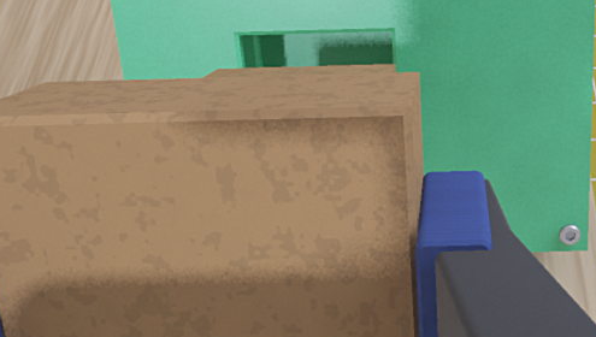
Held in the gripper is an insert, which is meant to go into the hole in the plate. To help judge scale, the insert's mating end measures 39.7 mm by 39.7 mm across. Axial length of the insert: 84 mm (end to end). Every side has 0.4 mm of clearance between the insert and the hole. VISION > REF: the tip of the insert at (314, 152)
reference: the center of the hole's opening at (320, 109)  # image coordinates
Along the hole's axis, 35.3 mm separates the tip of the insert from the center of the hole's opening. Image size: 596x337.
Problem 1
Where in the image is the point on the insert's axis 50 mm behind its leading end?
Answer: (266, 228)
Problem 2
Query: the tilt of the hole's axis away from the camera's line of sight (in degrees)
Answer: 15 degrees
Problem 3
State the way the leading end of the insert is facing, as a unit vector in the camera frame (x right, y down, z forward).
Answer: [-0.01, -0.33, 0.94]
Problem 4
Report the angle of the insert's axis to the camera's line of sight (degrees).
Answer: 18 degrees
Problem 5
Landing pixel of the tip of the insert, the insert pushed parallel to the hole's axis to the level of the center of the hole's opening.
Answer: (335, 118)
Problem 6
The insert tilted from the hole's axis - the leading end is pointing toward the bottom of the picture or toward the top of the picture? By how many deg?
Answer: 0 degrees
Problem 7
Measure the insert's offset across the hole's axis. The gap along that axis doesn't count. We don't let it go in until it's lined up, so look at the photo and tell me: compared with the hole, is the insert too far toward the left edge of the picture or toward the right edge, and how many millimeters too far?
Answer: Toward the right edge, 3.8 mm
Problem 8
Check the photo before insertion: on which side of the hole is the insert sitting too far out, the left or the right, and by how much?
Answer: The right, 3.8 mm
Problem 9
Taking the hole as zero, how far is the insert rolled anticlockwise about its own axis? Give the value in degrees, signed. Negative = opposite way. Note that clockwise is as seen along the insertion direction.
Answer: 0
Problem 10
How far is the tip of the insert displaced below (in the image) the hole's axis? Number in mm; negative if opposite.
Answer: +2.5
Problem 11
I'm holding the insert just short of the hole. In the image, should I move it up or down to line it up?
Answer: up
